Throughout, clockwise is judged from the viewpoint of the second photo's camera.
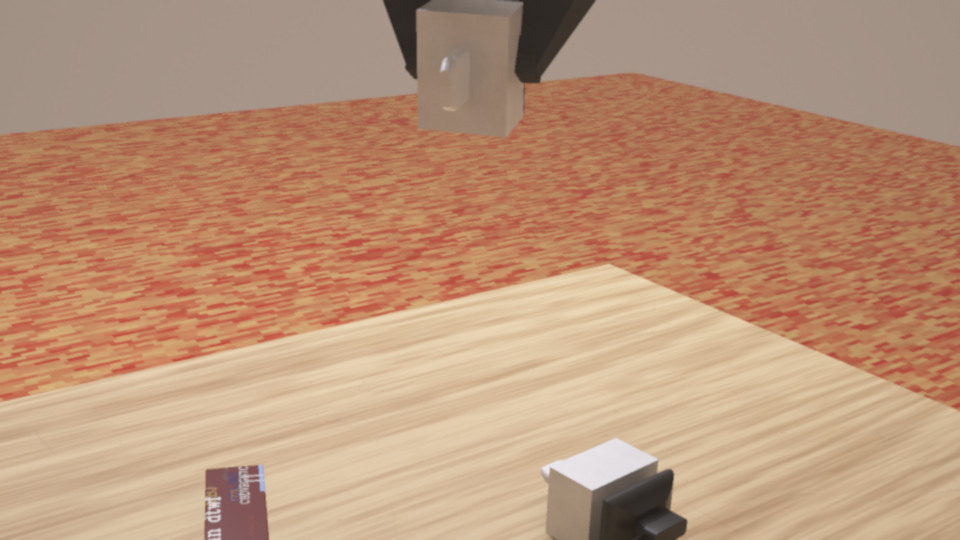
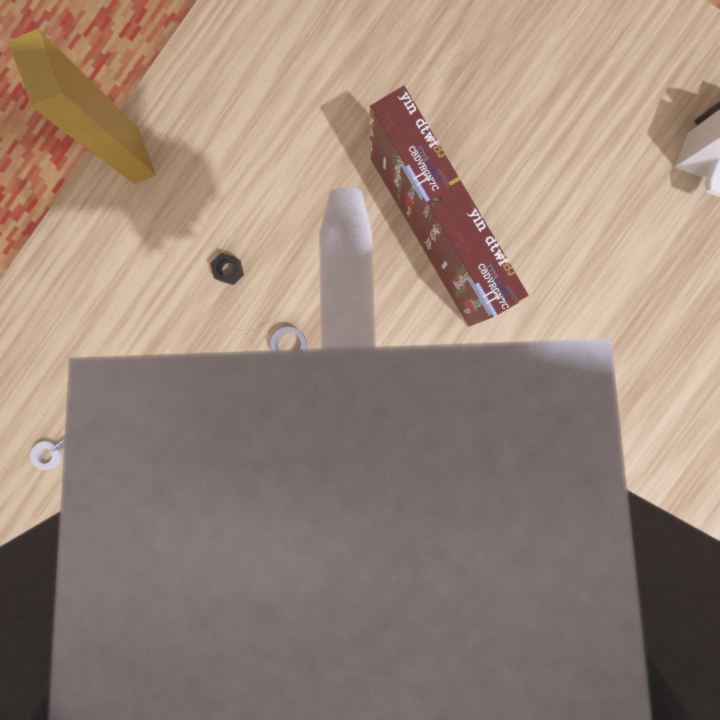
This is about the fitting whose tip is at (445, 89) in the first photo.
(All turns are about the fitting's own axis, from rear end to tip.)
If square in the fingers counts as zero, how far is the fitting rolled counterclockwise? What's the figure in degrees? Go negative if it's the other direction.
3
